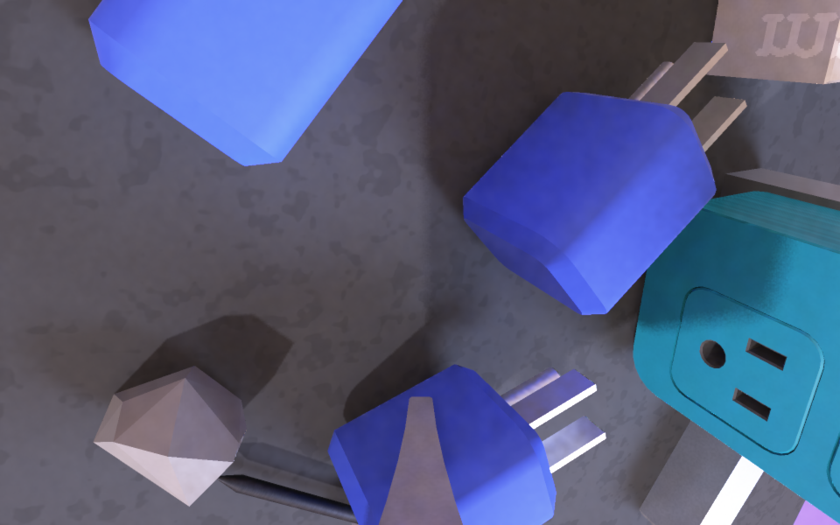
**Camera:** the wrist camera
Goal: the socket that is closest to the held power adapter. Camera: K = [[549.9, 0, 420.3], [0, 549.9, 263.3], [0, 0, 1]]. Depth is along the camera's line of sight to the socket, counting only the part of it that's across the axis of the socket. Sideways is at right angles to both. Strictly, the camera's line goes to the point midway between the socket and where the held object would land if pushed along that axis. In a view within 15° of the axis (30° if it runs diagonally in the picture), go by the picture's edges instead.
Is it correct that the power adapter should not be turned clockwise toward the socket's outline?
No

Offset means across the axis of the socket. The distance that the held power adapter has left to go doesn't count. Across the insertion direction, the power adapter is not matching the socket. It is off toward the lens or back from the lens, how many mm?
Back from the lens, 7.0 mm.

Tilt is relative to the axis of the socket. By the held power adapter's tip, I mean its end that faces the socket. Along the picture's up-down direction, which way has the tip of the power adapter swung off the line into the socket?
Upward

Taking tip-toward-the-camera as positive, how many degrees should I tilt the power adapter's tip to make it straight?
-13 degrees

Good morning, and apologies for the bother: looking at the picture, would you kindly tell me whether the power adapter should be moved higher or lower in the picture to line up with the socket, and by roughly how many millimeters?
Lower, by 6.6 mm

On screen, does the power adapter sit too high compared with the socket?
Yes
